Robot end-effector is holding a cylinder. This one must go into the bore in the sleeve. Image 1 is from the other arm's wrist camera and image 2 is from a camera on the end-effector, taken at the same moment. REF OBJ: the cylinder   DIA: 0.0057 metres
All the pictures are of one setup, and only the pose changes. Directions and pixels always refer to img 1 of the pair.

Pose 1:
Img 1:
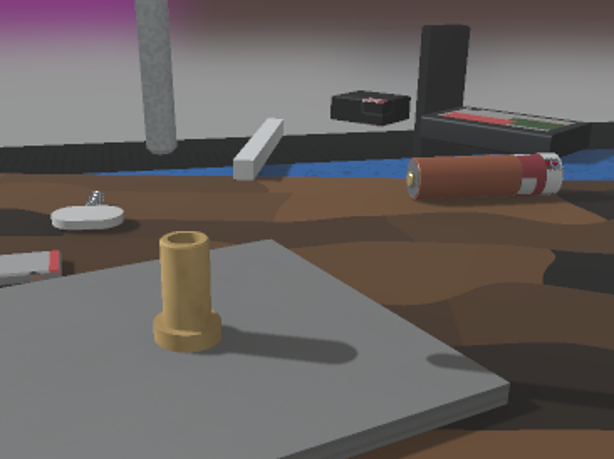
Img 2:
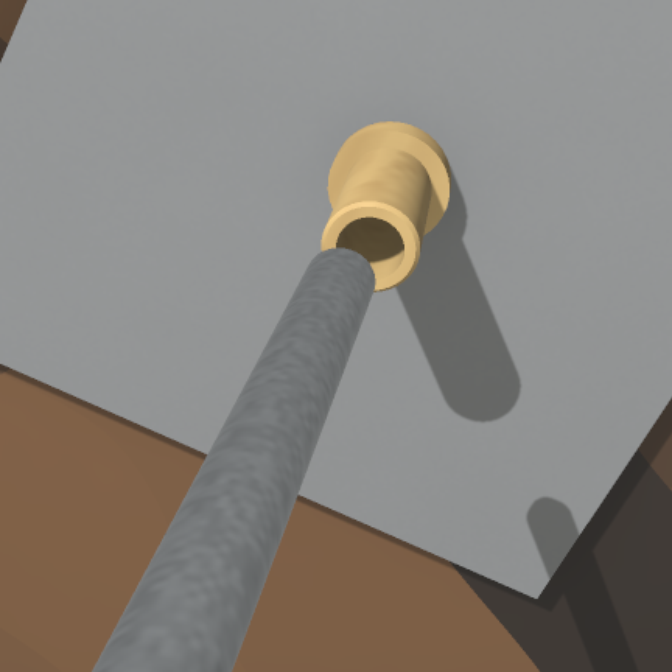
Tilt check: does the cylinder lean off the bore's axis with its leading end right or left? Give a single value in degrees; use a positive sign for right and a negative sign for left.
2
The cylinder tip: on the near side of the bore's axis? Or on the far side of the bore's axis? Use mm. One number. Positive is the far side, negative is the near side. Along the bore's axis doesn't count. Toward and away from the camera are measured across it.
3
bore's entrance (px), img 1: [184, 238]
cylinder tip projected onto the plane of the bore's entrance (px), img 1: [165, 234]
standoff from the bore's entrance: 16 mm

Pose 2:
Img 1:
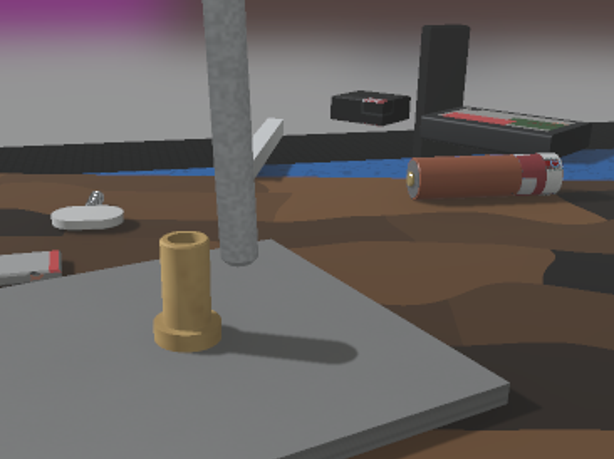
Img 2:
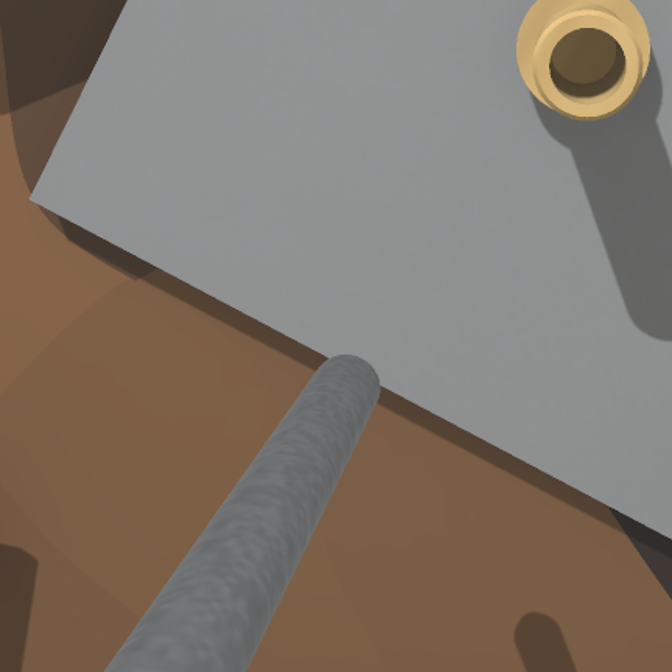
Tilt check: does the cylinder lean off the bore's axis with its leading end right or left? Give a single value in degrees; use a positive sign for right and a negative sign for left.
3
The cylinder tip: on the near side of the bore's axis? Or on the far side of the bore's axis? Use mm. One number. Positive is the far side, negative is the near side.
-32
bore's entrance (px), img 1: [184, 238]
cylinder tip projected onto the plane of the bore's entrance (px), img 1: [240, 305]
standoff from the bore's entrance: 7 mm

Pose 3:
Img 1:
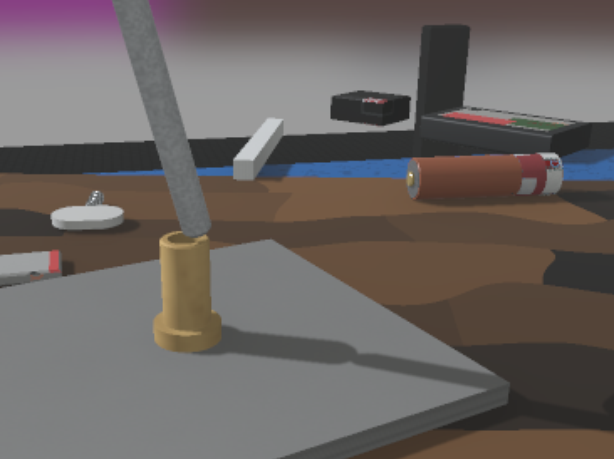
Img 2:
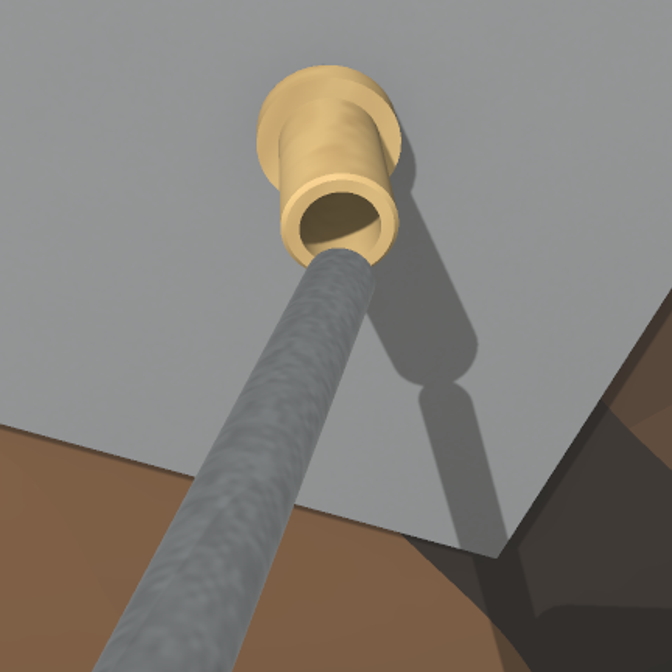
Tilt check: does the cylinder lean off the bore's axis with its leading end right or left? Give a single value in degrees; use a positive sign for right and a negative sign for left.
13
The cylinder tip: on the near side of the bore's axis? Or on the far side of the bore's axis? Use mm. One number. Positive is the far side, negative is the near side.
-2
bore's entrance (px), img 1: [184, 238]
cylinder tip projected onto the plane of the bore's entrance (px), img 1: [198, 241]
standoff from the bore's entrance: 2 mm

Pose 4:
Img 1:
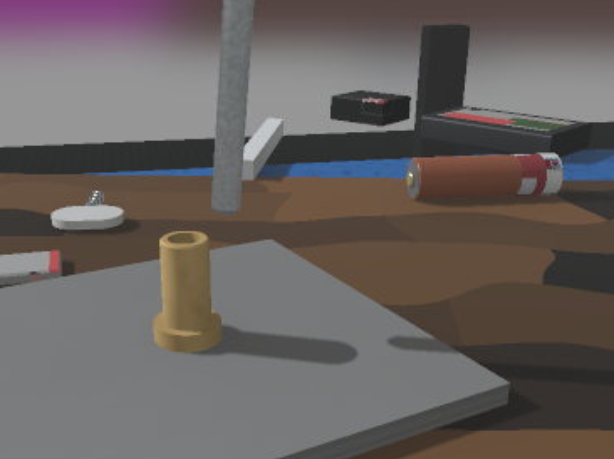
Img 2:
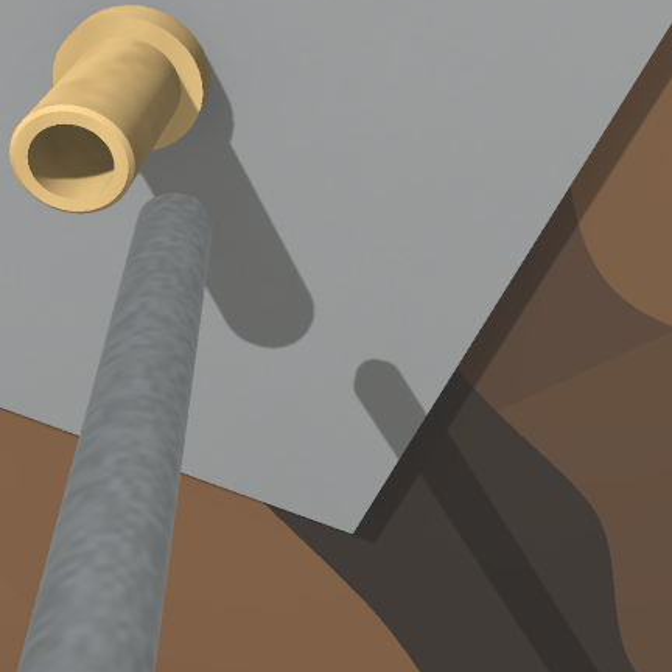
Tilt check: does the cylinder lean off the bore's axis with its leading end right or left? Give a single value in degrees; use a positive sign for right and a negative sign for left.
-5
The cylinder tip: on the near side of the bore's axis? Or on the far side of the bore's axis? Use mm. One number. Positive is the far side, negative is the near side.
5
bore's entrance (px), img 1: [184, 238]
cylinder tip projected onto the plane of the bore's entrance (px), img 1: [225, 229]
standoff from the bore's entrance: 3 mm
